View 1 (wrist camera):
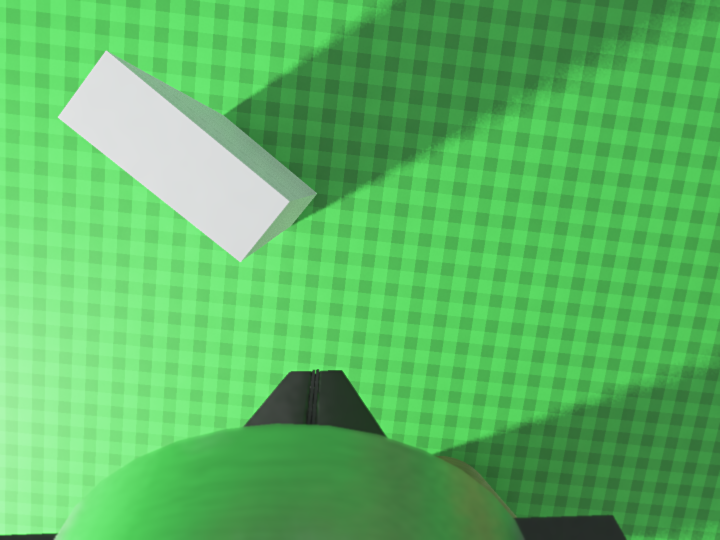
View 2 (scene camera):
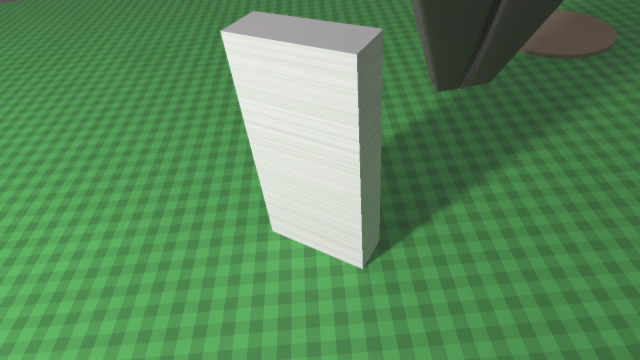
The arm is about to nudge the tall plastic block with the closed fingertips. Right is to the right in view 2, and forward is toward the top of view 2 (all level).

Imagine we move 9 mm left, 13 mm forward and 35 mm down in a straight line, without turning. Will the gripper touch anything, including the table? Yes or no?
No
